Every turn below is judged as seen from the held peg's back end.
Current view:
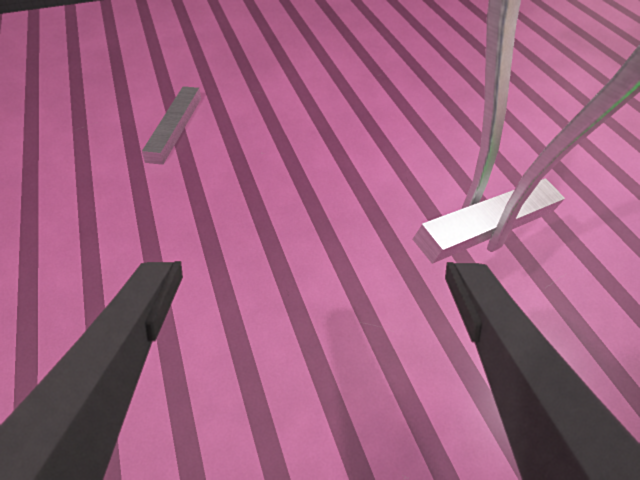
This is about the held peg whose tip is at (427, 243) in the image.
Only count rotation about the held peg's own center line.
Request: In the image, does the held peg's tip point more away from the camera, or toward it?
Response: Toward
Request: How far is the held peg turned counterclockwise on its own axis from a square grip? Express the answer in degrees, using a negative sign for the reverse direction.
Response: 13.8
